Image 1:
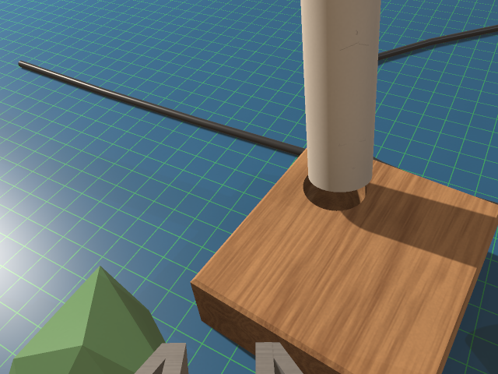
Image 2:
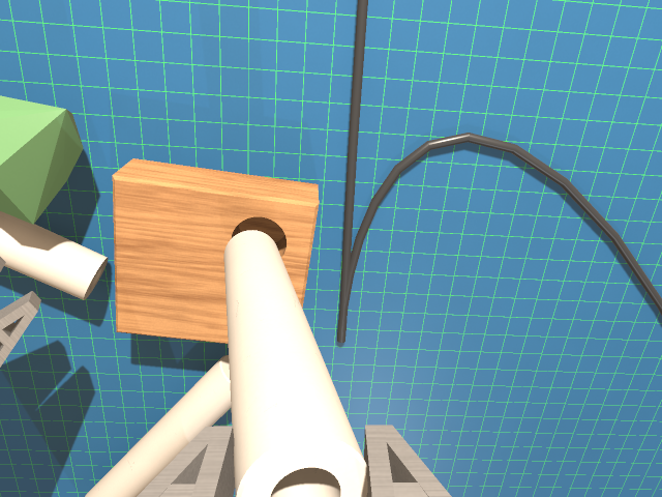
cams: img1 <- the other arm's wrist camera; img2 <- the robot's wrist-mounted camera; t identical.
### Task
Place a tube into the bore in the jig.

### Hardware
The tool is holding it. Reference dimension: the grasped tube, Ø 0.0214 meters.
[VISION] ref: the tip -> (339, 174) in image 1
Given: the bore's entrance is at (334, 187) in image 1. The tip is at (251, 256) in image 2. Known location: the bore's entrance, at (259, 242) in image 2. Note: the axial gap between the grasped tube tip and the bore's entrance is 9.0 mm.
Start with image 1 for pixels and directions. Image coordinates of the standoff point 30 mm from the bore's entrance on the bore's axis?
(342, 120)
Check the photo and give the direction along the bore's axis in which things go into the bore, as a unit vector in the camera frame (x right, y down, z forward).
[0.06, 0.70, 0.72]
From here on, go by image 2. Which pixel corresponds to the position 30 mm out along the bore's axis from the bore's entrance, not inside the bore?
(251, 277)
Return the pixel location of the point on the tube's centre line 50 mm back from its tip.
(262, 305)
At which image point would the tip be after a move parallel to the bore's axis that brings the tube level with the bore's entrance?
(253, 246)
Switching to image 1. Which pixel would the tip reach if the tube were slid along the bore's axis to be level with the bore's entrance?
(337, 192)
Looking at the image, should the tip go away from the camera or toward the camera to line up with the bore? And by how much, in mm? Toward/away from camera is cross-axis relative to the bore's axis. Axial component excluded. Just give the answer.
Away, 2.6 mm
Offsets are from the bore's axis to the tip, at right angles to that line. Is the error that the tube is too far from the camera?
No
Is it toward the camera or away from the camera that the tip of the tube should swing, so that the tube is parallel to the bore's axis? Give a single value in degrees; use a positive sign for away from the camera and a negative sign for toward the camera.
11.8
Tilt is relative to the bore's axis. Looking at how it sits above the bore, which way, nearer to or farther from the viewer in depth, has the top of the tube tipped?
Away from the viewer
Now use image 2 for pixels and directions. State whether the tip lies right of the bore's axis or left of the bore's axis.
Left
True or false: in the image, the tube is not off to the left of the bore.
False
